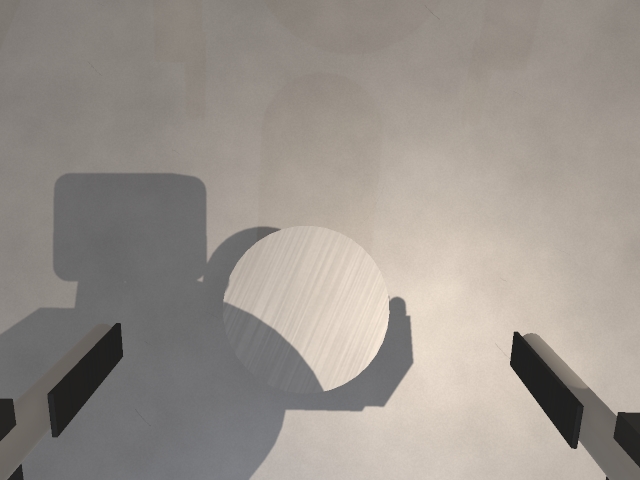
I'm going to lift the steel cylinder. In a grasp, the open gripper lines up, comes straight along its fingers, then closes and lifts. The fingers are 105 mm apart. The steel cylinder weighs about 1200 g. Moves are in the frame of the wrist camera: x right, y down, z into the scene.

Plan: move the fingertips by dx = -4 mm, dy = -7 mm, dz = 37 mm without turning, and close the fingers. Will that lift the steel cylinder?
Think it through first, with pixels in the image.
Open fingertips: (150, 297) and (458, 304)
Their height above the table: 60 mm
Way in: clear.
The fingers overlap it by 21 mm from their tips.
Width at the pads: 50 mm
Once gripped, the pads press on it head-on.
Weight: about 1200 g
Center of mass: (308, 305)
The pads can hold that.
Answer: Yes.

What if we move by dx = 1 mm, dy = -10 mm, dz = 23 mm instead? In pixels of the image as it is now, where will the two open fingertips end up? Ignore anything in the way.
(152, 294) and (486, 301)

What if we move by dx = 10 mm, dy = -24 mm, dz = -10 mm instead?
(148, 249) and (565, 259)

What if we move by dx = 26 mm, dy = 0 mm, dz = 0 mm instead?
(218, 339) and (607, 348)

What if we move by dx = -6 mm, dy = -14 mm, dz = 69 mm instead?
(174, 271) and (434, 276)
